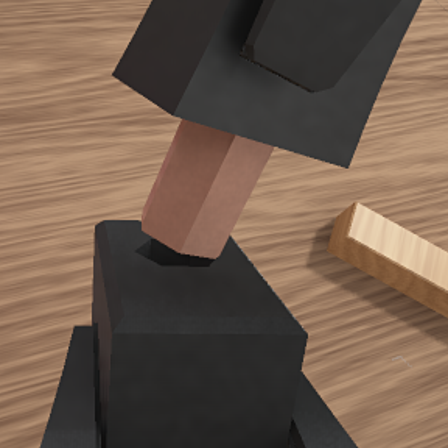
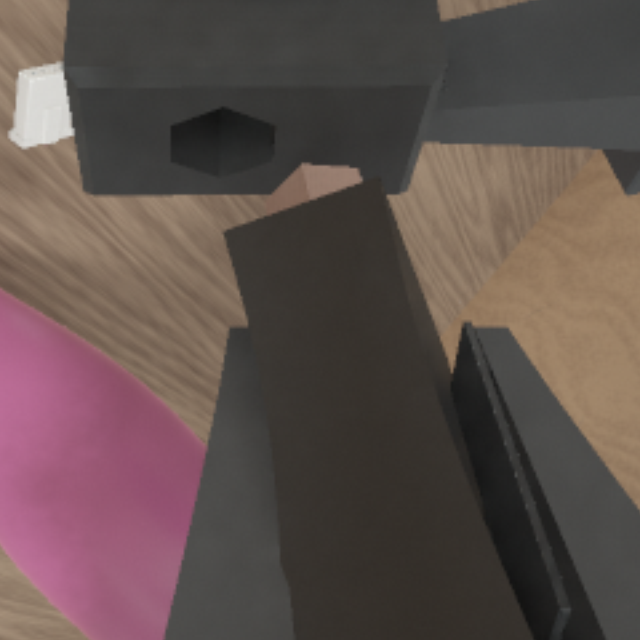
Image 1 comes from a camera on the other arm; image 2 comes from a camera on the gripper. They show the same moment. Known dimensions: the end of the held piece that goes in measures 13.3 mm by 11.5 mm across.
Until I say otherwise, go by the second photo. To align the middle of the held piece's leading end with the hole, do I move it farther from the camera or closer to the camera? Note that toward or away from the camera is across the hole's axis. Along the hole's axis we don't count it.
closer
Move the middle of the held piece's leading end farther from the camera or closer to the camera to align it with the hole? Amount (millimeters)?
closer, 3.8 mm
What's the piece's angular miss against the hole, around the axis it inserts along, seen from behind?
22 degrees counterclockwise
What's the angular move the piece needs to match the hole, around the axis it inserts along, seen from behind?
22 degrees clockwise
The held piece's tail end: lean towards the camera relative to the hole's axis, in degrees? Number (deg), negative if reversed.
18
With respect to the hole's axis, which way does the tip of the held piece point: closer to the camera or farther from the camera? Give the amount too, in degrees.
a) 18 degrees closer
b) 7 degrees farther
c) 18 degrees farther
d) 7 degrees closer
c
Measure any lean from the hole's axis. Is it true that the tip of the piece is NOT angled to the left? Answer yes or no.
no
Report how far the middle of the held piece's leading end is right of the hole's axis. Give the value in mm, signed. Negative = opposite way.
11.2
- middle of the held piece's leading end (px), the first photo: (177, 236)
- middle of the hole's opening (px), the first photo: (178, 251)
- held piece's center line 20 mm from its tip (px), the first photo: (241, 100)
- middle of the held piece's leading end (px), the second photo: (318, 202)
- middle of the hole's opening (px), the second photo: (222, 144)
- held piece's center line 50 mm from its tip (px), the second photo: (412, 579)
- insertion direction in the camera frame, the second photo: [0.02, -0.86, 0.52]
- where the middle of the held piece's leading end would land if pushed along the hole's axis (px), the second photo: (315, 157)
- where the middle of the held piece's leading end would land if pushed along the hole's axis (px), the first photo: (173, 279)
